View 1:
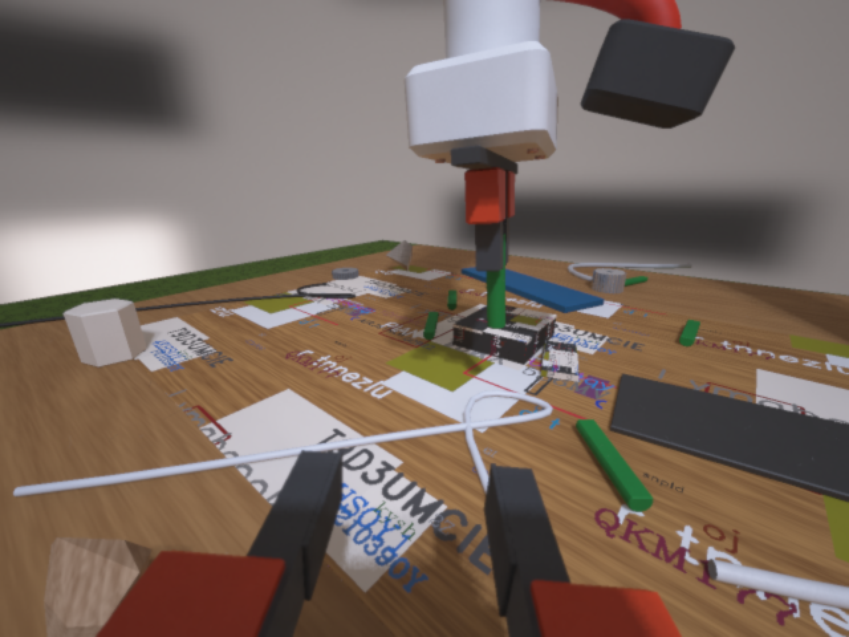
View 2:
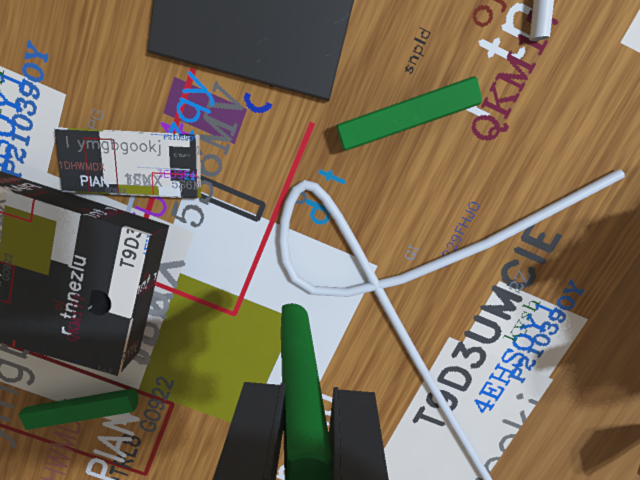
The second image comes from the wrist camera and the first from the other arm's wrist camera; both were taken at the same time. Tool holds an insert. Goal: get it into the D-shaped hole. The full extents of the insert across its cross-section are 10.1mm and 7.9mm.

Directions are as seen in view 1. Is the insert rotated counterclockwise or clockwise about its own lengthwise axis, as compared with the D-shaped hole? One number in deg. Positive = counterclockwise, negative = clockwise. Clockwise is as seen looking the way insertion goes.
14
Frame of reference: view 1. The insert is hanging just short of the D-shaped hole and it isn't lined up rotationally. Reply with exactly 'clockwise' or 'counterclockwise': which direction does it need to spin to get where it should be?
clockwise
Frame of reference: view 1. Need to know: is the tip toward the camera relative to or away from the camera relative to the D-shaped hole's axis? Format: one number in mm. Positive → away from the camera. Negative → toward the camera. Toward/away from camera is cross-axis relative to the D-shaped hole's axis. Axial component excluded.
-76
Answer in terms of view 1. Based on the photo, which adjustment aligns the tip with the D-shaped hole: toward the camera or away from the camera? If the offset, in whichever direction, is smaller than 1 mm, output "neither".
away
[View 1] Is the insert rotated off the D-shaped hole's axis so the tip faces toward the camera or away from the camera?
away
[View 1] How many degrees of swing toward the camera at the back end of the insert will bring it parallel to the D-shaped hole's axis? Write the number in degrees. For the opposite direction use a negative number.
-6
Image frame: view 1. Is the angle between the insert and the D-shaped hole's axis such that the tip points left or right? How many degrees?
right, 4 degrees
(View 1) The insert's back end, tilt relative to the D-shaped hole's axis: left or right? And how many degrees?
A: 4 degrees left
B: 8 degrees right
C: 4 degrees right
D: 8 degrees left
A
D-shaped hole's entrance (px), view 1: [493, 326]
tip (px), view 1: [496, 325]
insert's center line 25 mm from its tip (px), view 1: [495, 283]
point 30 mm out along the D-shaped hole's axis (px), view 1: [496, 289]
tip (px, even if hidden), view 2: [291, 318]
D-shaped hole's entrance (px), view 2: [97, 302]
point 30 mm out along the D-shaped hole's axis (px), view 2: [39, 344]
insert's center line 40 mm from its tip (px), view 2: [299, 425]
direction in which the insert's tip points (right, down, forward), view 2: [-0.11, -0.31, 0.94]
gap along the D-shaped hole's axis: 30 mm
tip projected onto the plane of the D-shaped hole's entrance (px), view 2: [297, 280]
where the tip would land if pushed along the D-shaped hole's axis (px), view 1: [493, 373]
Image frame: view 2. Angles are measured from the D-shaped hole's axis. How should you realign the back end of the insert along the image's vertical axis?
Tilt it up
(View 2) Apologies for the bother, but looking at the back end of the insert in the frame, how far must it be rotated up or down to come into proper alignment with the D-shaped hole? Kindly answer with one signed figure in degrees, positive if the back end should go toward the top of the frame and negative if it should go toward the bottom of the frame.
+3°
